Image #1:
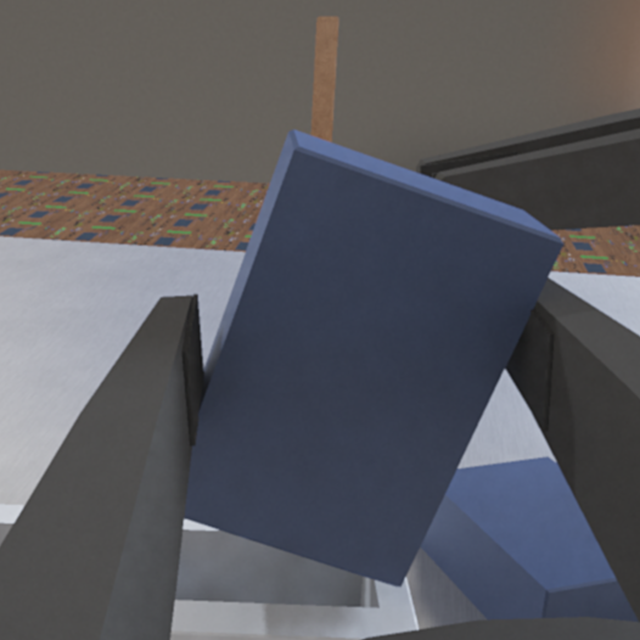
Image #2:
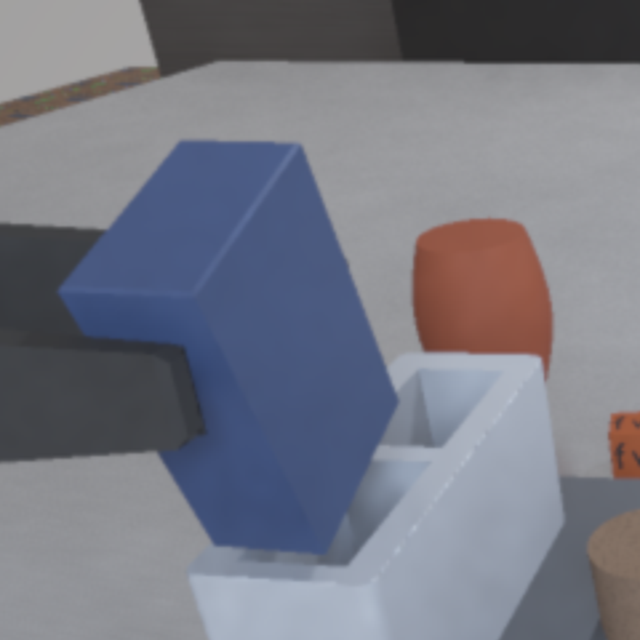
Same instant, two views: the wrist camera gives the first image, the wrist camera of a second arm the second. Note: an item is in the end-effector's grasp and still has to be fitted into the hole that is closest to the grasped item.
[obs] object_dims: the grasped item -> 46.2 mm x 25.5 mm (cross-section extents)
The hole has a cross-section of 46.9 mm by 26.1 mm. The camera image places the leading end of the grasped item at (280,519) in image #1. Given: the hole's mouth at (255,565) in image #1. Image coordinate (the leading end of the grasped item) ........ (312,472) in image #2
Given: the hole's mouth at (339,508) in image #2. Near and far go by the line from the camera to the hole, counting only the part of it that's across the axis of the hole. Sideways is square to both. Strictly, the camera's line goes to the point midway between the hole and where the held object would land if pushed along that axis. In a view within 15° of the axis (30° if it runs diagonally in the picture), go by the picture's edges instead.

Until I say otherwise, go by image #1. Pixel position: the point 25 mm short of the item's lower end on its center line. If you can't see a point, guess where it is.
(326,407)
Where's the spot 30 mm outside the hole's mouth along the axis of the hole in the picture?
(260,430)
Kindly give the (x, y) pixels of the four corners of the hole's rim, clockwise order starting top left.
(146,528), (366,535), (379,608), (132,598)
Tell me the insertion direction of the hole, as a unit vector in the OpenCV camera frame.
[-0.01, 0.92, 0.38]
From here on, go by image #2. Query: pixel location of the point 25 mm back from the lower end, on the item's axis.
(272,390)
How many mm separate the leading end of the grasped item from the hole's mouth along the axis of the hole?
12 mm
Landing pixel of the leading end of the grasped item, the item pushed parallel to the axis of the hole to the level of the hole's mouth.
(324,517)
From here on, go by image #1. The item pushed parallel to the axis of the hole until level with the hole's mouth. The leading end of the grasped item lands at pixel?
(277,570)
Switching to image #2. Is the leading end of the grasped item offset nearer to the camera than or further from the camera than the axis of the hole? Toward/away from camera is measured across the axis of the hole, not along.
nearer
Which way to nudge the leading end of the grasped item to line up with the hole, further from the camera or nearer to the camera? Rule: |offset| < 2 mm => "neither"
further
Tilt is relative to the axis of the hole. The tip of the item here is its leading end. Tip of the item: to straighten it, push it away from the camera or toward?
Toward
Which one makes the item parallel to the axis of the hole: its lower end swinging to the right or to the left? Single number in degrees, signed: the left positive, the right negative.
8
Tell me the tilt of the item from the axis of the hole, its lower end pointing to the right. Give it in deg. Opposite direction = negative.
8
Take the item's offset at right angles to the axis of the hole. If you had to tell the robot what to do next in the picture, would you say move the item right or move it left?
I'd say move it right.
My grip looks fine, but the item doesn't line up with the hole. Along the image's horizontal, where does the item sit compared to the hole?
To the left of it.
